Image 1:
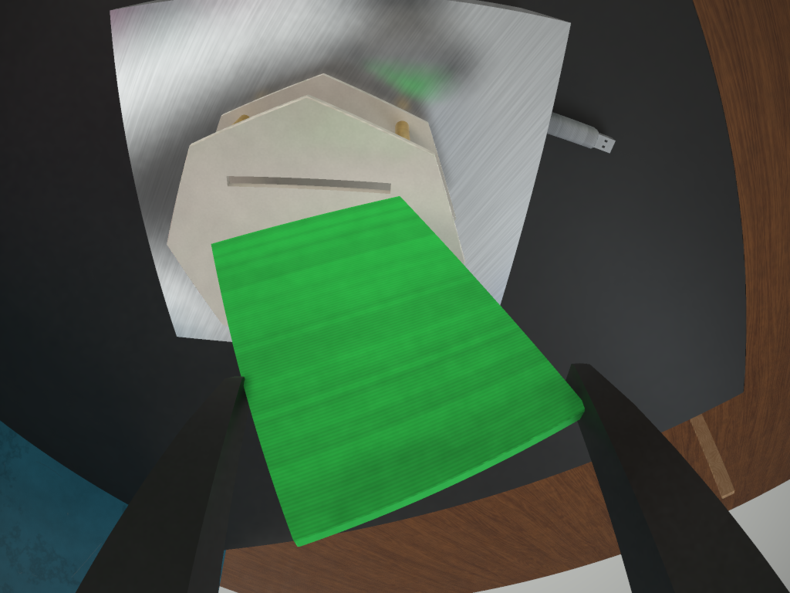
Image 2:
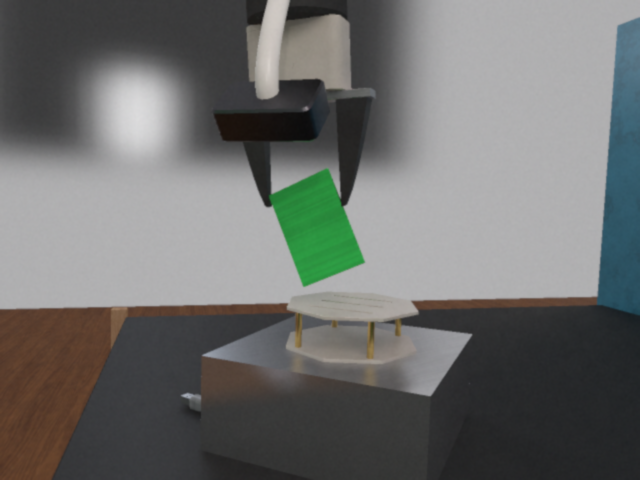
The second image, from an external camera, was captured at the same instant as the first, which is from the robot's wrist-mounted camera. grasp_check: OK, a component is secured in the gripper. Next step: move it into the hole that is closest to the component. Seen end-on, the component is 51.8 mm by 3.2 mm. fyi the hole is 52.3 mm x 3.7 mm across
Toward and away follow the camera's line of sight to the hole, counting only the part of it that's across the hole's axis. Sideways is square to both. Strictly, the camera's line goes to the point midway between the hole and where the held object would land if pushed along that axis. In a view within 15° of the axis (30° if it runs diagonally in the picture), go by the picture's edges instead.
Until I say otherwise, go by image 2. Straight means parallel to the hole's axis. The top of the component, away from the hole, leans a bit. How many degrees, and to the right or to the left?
23° to the left
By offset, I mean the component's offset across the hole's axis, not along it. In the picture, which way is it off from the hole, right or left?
left
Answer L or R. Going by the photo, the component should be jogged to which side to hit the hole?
R
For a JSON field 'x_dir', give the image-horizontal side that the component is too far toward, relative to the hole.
left
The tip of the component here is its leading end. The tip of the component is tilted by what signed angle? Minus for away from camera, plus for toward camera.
+10°
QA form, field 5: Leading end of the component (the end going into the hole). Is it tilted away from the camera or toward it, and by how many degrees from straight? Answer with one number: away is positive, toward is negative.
-10°
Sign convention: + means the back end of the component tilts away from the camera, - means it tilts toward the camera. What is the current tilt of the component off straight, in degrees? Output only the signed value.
+10
